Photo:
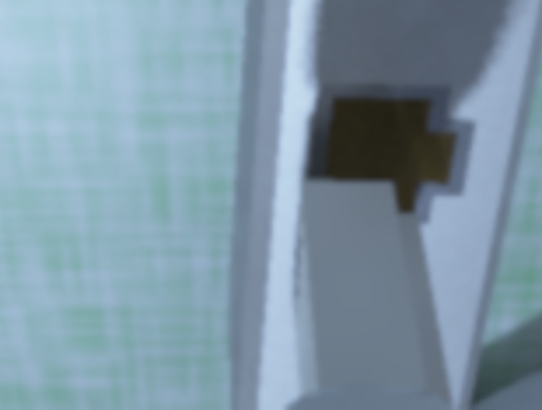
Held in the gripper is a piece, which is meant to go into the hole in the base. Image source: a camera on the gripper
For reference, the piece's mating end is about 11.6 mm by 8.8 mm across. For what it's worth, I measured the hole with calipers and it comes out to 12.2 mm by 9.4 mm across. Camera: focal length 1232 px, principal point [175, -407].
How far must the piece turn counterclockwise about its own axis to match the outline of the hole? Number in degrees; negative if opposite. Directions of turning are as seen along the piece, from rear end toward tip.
-1

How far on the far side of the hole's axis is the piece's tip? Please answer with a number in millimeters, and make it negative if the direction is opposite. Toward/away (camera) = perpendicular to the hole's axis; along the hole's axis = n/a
5

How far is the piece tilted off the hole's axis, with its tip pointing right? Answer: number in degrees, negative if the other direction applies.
0

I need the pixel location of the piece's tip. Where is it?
[340, 233]

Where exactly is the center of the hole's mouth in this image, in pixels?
[374, 156]

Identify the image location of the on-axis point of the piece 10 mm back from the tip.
[356, 370]

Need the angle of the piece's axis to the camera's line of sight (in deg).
54

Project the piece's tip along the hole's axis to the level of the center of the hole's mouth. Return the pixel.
[336, 203]

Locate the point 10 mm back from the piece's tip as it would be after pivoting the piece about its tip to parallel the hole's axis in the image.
[356, 370]
